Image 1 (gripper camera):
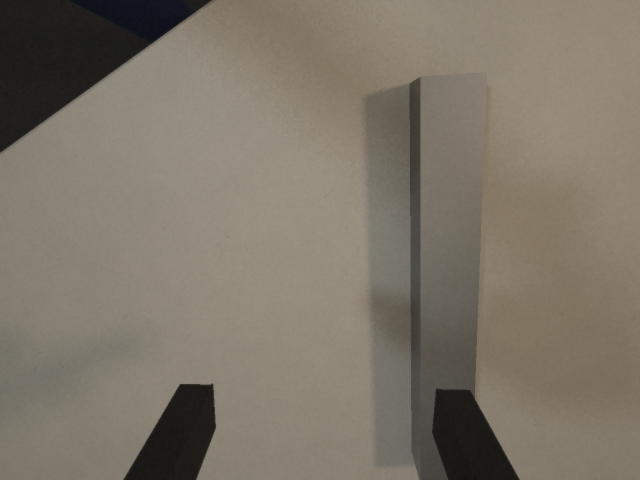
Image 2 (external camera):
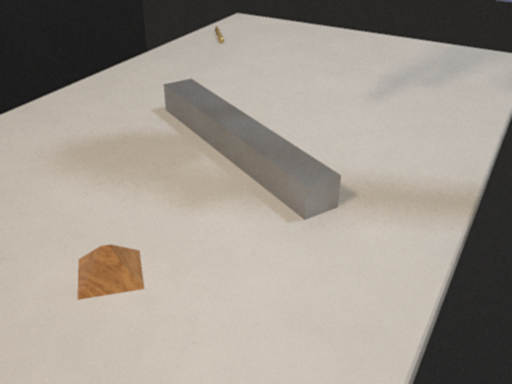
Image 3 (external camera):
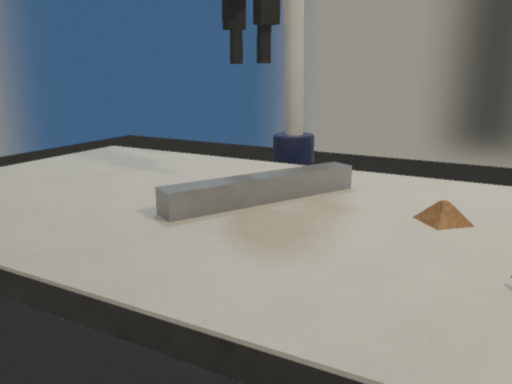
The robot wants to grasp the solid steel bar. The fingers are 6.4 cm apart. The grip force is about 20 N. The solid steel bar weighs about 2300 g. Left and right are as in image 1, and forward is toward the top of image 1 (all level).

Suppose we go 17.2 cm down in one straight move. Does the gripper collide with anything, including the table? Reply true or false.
true
